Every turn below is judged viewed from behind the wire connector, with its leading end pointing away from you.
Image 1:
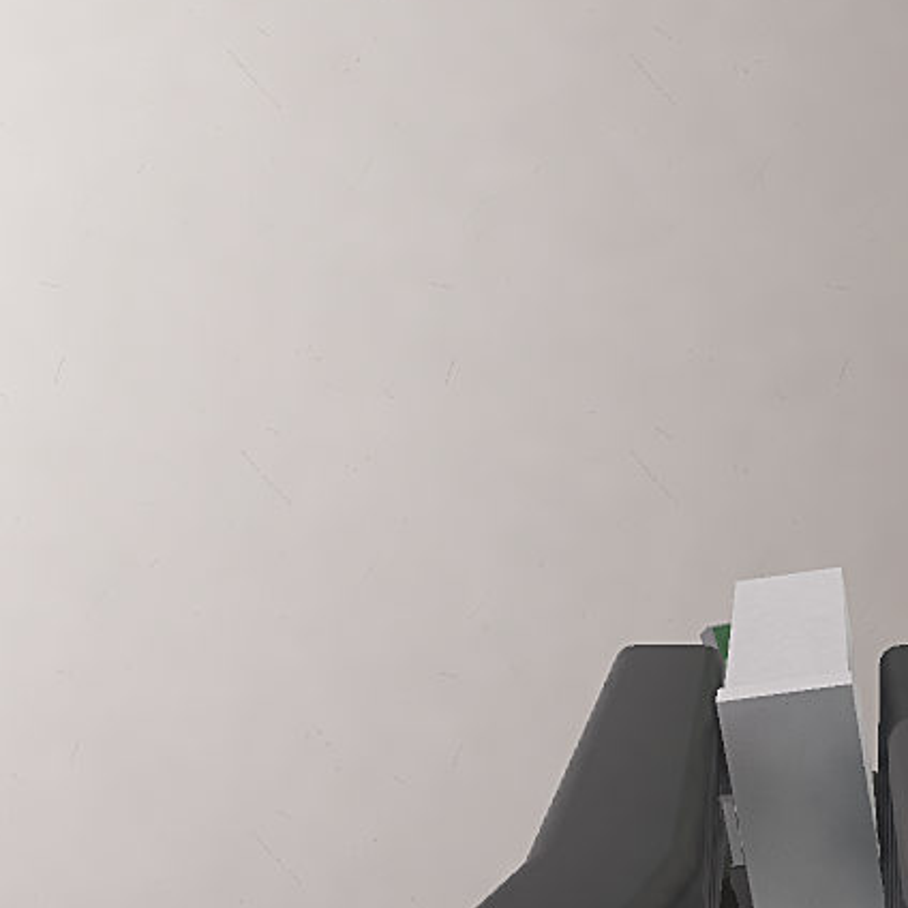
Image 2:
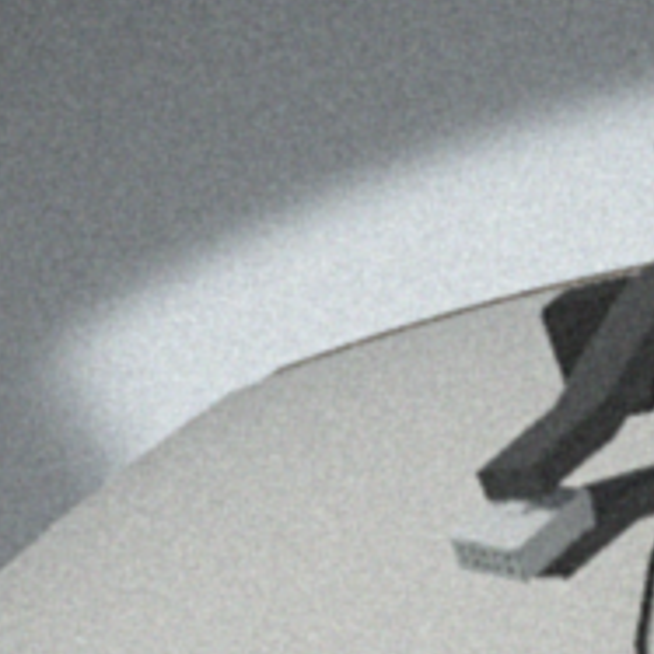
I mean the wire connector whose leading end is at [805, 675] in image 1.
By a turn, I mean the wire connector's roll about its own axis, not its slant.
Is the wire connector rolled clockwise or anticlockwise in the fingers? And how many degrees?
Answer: 9° anticlockwise

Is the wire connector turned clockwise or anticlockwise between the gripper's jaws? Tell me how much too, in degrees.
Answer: 9° anticlockwise
